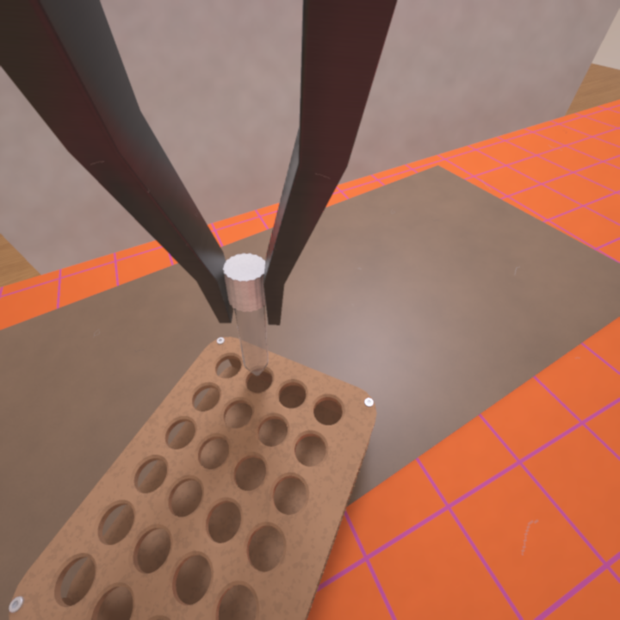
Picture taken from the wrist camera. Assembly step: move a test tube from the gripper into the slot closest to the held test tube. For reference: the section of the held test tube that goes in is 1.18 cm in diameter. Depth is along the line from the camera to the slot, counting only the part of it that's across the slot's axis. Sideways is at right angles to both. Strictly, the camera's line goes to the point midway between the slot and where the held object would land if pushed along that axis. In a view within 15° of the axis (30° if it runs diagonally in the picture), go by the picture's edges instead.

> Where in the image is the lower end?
(257, 373)
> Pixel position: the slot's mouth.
(258, 379)
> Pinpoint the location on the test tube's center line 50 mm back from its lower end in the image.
(249, 302)
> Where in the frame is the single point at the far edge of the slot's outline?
(254, 368)
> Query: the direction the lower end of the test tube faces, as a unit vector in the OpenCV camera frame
[-0.06, 0.68, 0.73]
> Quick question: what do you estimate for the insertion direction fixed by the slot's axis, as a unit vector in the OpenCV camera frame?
[0.05, 0.64, 0.77]
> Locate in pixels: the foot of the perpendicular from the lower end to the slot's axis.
(257, 375)
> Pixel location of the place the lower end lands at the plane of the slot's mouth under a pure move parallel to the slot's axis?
(258, 377)
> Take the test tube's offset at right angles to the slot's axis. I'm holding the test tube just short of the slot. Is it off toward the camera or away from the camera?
It's off away from the camera.
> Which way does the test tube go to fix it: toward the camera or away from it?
Toward the camera, 1.1 mm.
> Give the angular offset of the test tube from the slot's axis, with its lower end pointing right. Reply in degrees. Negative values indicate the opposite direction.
-7
